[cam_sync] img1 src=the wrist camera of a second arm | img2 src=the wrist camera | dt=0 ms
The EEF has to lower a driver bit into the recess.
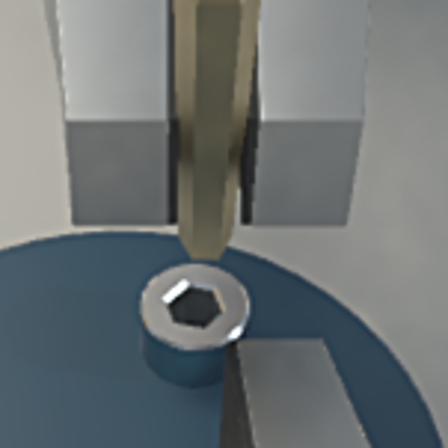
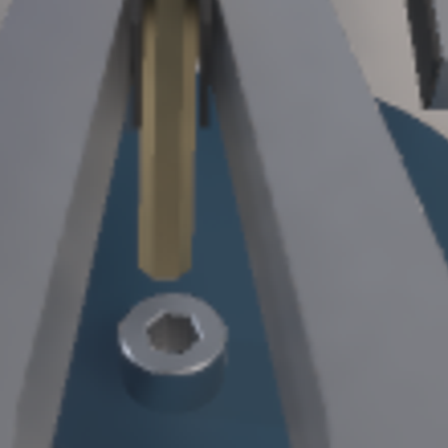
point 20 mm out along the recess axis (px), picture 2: (172, 229)
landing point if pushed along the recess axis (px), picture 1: (202, 300)
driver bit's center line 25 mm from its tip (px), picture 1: (208, 183)

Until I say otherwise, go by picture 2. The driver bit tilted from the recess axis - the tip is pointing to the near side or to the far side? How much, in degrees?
26° to the near side

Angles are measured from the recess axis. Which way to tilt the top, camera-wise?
Toward the camera.
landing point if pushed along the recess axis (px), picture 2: (165, 335)

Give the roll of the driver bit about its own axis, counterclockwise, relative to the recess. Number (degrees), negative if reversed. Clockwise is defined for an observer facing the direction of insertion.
13
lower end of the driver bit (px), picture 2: (165, 270)

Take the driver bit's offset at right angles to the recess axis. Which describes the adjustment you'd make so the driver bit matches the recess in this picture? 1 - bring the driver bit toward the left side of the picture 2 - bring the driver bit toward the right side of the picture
2

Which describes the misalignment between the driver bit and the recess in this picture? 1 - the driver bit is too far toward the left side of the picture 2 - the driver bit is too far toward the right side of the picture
1
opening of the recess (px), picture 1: (194, 304)
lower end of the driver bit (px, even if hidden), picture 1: (205, 236)
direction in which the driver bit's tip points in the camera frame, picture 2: [-0.02, 0.99, 0.16]
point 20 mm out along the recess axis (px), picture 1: (199, 204)

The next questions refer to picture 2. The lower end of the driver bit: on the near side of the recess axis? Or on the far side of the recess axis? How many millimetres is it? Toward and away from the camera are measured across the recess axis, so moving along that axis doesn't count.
0.7 mm to the near side

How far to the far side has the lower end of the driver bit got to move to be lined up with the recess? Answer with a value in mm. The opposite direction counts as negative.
0.7
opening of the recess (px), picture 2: (172, 331)
